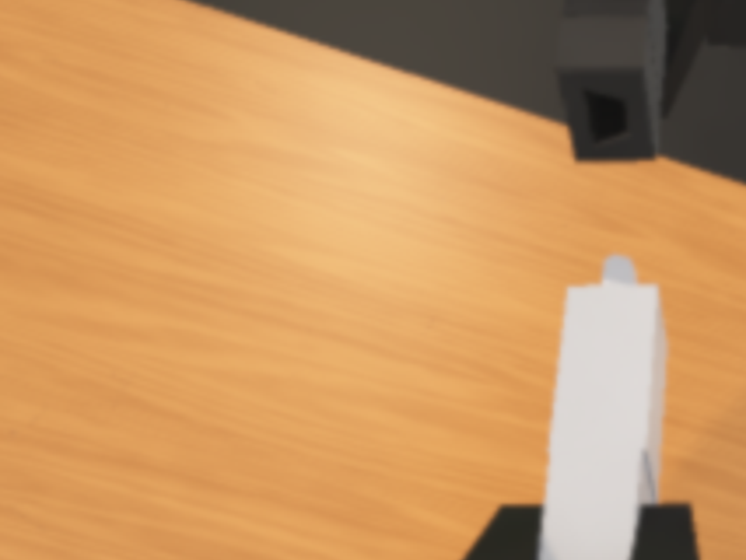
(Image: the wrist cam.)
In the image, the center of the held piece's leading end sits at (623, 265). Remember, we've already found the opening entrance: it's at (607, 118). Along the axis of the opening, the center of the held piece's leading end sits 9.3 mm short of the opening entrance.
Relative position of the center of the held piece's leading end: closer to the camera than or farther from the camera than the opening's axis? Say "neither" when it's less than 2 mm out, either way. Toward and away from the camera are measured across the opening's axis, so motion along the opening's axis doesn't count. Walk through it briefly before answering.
Tip at (623, 265), opening at (607, 118)
Gap along the axis ≈ 9.3 mm
Pushed straight in, it lands at (629, 204)
Its miss has a component of 82.2 px farther from the camera
Scale that way ≈ 6.83 px/mm
Offset = 82.2 / 6.83 = 12.0 mm
So: Farther
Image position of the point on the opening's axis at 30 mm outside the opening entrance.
(583, 339)
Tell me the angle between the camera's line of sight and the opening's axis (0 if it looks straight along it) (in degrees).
41
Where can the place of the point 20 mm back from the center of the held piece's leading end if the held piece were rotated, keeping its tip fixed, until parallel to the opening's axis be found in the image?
(610, 412)
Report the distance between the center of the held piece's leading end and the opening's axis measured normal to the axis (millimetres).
12.5
